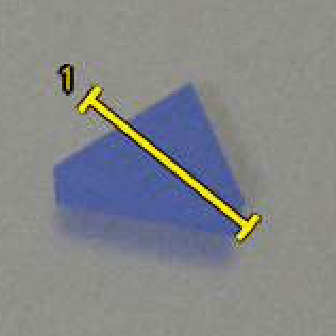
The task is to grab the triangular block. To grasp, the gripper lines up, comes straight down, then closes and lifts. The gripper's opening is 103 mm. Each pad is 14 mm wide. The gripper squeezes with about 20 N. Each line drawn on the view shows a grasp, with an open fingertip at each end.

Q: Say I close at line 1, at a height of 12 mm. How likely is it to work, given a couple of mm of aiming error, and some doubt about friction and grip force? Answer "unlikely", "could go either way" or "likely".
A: likely
